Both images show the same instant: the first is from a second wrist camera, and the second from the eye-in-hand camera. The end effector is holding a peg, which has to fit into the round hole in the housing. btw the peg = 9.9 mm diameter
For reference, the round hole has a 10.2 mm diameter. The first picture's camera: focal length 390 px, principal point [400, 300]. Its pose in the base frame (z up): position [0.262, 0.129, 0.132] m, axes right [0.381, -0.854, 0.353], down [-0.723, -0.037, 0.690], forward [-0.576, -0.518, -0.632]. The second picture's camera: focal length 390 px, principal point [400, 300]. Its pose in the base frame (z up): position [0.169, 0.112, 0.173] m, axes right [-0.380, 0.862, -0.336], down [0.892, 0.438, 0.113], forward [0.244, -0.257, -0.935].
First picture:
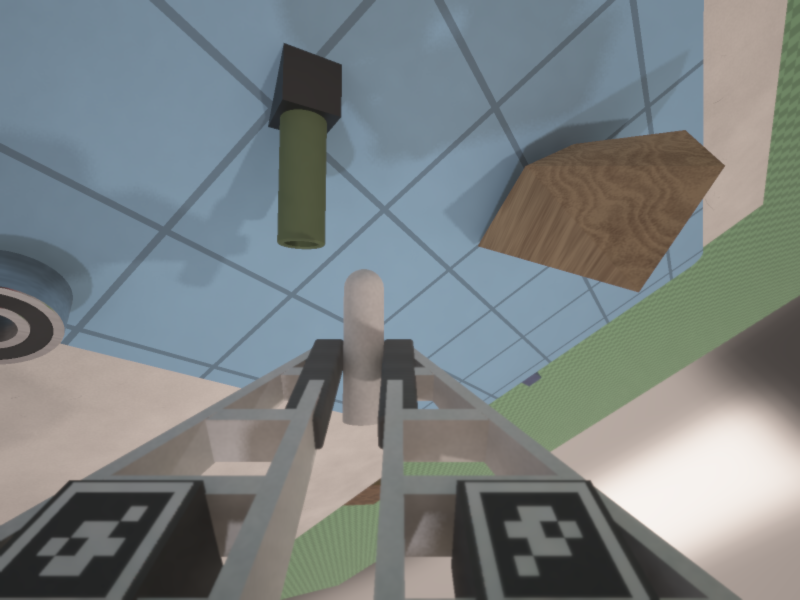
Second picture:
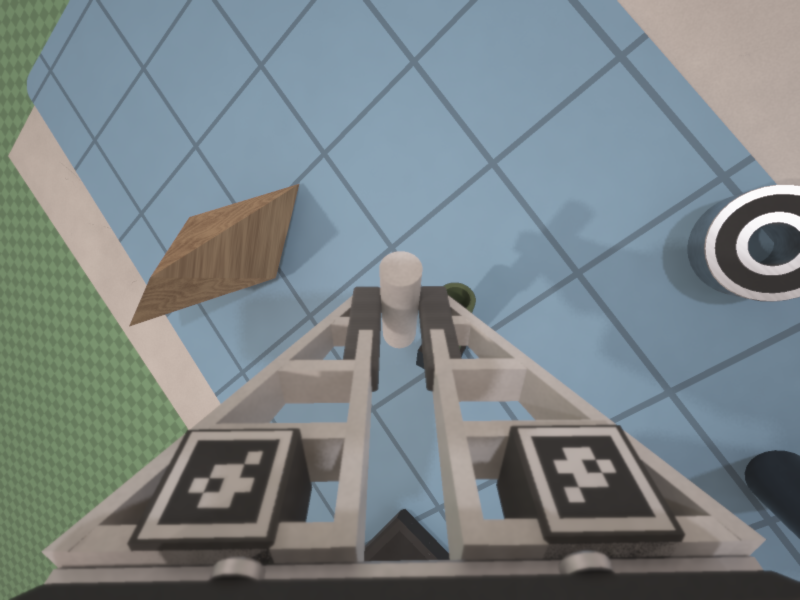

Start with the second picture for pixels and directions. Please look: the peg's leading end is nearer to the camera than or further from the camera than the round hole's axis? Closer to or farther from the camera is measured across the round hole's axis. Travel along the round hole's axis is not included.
Nearer

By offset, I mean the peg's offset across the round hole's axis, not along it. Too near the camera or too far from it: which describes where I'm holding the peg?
Too near the camera.
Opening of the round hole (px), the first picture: [301, 244]
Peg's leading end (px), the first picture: [364, 269]
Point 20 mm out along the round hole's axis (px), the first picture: [300, 310]
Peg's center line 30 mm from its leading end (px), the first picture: [363, 392]
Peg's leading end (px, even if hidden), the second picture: [399, 338]
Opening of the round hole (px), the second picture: [456, 297]
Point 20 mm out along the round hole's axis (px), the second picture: [465, 264]
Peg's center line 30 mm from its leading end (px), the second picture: [400, 284]
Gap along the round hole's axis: 10.8 mm
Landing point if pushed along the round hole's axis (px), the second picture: [398, 353]
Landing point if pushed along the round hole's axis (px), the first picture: [364, 226]

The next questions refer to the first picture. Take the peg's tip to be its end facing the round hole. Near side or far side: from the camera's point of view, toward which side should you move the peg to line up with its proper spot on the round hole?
Far side

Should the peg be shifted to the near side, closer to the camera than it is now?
No
